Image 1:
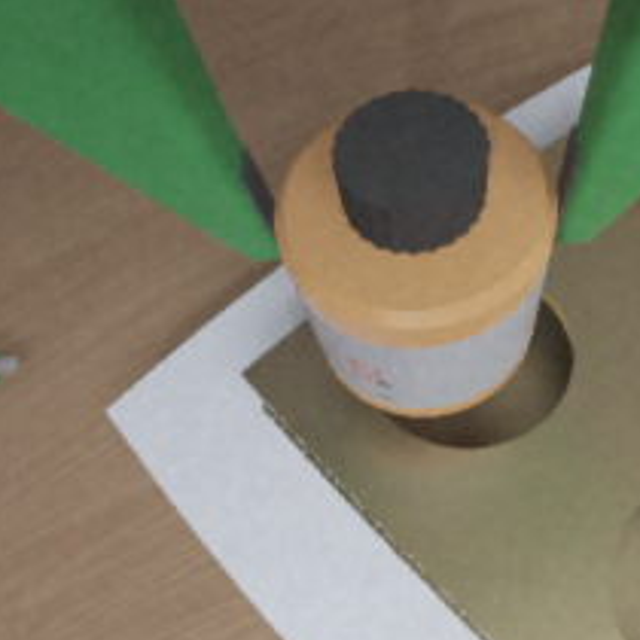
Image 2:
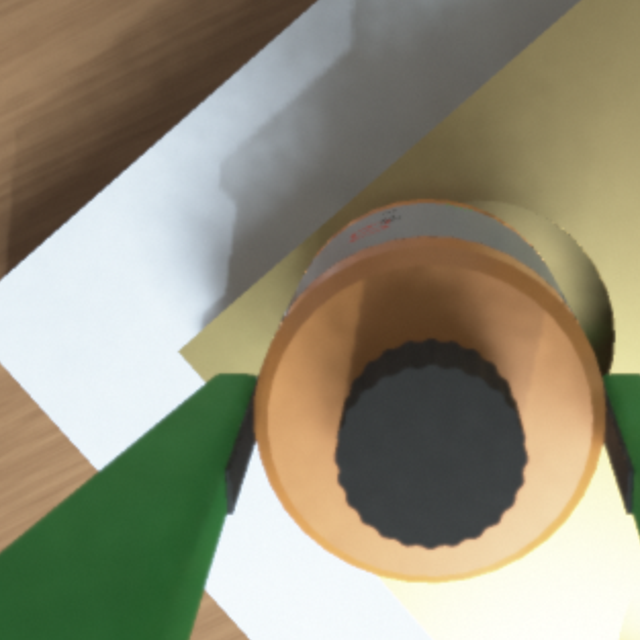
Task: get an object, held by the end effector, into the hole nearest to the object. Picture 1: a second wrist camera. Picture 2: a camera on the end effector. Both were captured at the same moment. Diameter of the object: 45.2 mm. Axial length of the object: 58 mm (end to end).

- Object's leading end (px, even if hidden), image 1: (426, 318)
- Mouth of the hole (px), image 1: (468, 349)
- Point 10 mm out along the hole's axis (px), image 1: (468, 326)
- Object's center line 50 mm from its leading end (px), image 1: (412, 179)
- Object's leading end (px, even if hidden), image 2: (427, 332)
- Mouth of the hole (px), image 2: (478, 338)
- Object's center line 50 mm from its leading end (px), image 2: (430, 434)
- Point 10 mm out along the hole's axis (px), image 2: (481, 346)
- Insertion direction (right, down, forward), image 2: [-0.01, -0.09, 1.00]
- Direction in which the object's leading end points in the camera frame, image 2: [-0.01, -0.20, 0.98]
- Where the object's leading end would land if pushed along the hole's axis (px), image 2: (427, 324)
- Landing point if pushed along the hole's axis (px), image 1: (428, 342)
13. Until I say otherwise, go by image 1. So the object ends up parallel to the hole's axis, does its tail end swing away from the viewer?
Yes
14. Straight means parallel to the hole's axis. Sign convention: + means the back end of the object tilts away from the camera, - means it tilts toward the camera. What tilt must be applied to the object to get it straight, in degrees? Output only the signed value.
+7
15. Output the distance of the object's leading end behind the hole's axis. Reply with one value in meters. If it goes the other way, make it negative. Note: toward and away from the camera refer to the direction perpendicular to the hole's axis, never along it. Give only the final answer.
0.002
